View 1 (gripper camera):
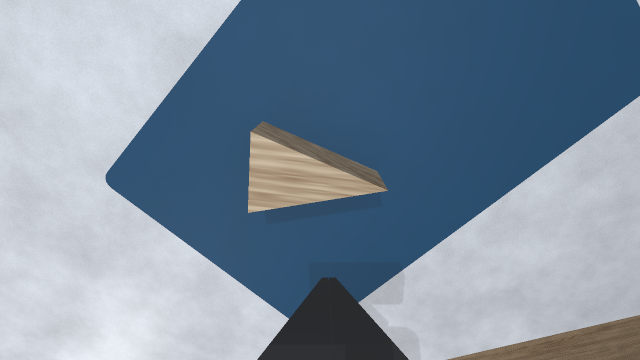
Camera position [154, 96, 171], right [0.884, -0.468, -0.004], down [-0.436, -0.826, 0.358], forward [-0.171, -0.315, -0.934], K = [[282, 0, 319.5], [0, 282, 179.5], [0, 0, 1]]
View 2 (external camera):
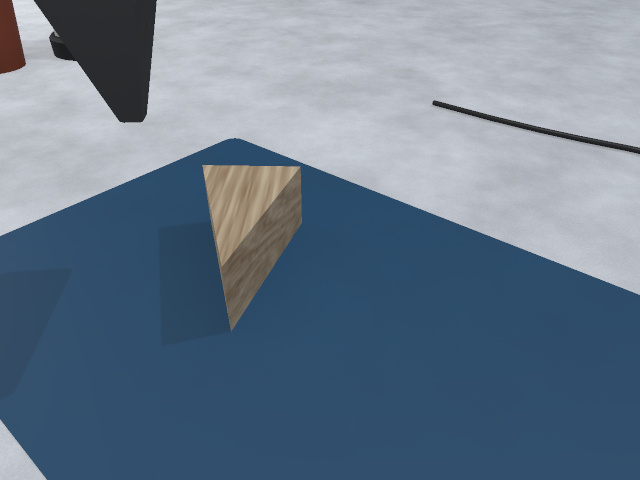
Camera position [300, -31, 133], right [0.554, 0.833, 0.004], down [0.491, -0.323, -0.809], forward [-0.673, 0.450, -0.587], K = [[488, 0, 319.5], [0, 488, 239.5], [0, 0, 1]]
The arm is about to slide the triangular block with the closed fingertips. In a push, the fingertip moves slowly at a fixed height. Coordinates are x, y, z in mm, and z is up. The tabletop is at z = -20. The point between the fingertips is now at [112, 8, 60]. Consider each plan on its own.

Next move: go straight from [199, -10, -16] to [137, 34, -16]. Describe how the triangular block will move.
It slides along with almost no turn.

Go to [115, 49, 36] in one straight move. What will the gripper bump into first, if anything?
Nothing

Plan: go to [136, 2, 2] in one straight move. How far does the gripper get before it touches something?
All the way

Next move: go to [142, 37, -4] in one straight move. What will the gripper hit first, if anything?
The triangular block

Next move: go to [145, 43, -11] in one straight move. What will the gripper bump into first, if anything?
The triangular block

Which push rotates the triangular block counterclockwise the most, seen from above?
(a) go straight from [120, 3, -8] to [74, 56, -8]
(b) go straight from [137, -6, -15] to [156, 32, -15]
(b)
